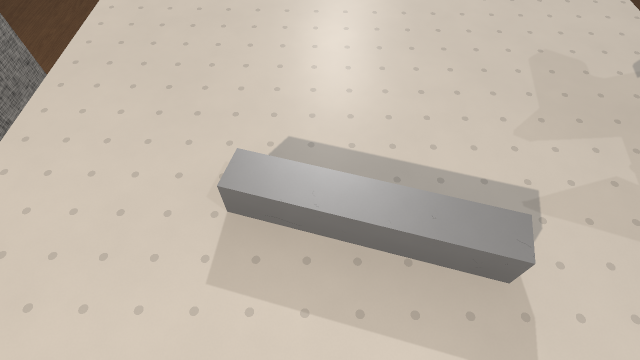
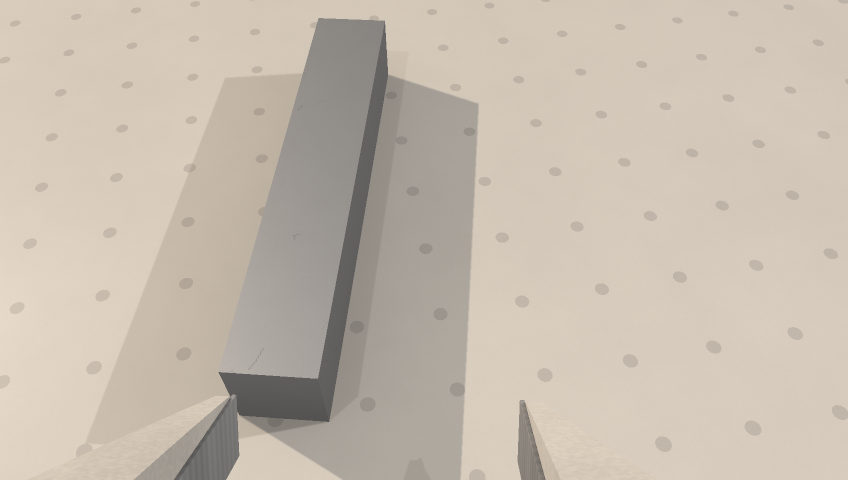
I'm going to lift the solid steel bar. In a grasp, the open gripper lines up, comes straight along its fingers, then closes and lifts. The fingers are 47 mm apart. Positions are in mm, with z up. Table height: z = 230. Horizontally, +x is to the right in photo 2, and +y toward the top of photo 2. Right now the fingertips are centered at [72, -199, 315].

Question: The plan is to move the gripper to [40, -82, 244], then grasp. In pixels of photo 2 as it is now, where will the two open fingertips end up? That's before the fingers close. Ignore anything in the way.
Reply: [242, 194] and [378, 195]

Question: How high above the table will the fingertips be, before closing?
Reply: 14 mm

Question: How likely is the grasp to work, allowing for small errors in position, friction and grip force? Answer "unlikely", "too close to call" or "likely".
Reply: likely

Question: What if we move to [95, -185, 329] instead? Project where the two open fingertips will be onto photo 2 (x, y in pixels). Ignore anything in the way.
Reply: [370, 311] and [658, 315]

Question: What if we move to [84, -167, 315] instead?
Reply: [321, 272] and [564, 276]
